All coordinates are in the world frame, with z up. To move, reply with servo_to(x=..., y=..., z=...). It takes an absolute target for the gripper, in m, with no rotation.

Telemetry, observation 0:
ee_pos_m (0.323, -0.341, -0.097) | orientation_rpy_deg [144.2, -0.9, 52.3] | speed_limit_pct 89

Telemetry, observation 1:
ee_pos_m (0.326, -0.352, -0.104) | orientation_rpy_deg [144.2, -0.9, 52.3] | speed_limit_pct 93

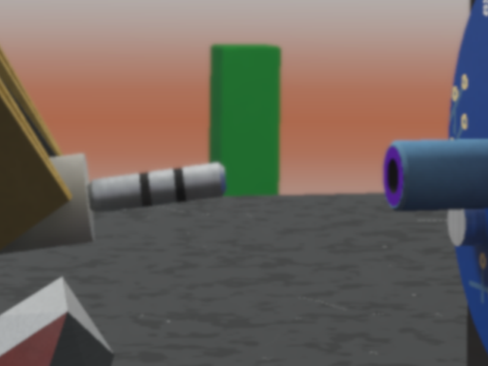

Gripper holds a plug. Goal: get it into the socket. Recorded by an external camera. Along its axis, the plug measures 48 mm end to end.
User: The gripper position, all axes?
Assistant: (0.326, -0.352, -0.104)
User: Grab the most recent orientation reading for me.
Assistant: [144.2, -0.9, 52.3]
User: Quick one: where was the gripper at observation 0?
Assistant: (0.323, -0.341, -0.097)
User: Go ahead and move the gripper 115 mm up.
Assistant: servo_to(x=0.326, y=-0.352, z=0.011)
